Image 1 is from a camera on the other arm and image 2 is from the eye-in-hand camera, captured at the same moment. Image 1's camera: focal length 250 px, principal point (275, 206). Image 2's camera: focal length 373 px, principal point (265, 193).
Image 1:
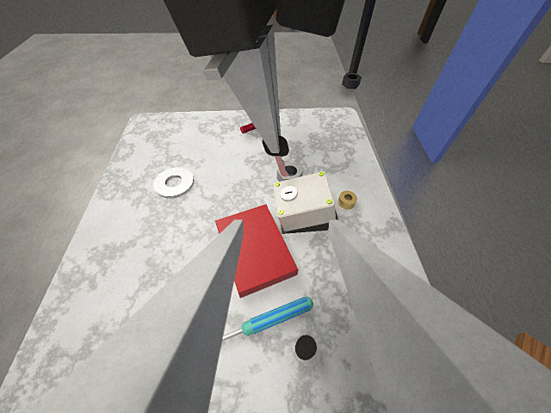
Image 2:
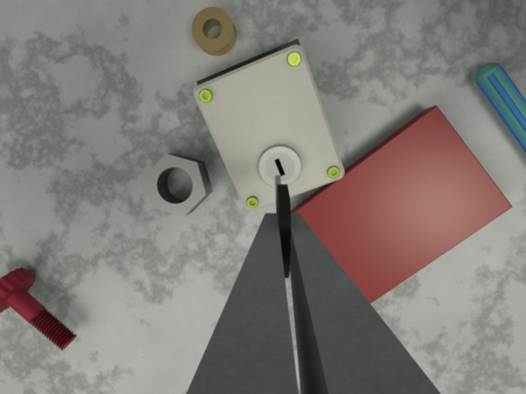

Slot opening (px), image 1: (288, 192)
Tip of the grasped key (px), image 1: (285, 176)
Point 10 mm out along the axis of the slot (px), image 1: (286, 187)
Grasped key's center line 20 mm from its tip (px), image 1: (281, 163)
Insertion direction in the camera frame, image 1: [0.24, 0.56, 0.80]
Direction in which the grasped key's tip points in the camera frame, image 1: [0.24, 0.55, 0.80]
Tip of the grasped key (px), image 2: (277, 182)
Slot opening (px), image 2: (279, 167)
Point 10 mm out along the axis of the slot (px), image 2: (280, 173)
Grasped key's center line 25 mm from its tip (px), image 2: (279, 205)
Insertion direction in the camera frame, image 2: [0.00, -0.34, 0.94]
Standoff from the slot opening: 27.9 mm
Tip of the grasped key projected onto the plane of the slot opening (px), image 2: (275, 164)
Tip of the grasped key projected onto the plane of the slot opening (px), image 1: (290, 191)
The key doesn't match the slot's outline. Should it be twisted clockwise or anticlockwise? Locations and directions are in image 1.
anticlockwise
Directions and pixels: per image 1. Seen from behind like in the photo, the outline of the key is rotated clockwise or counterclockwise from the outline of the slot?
clockwise
